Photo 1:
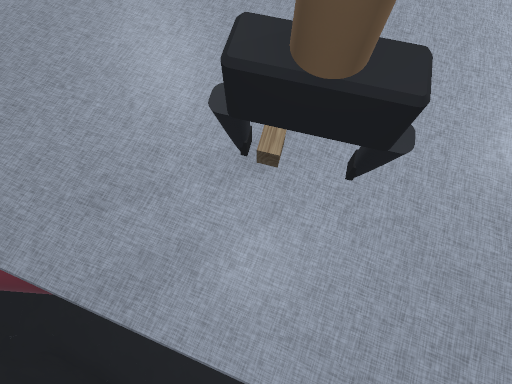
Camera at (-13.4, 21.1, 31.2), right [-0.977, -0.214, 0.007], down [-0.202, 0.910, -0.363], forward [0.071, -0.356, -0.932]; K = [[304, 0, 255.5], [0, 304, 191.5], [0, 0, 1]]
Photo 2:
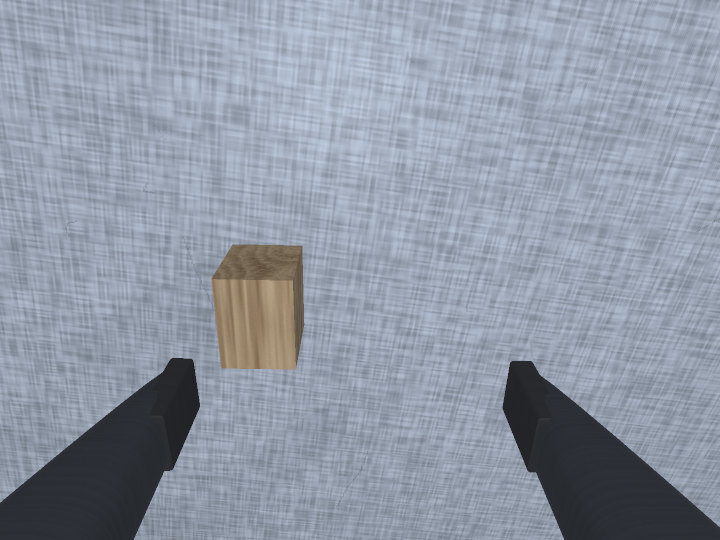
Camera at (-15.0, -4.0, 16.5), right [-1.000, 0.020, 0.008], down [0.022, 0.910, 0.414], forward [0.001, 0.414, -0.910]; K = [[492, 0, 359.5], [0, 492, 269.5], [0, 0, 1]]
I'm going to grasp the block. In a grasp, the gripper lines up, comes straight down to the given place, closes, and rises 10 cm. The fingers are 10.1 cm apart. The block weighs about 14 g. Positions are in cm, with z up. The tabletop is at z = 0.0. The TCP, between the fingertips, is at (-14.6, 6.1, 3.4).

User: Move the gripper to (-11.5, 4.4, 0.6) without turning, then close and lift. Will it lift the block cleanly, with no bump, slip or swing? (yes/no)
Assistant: yes
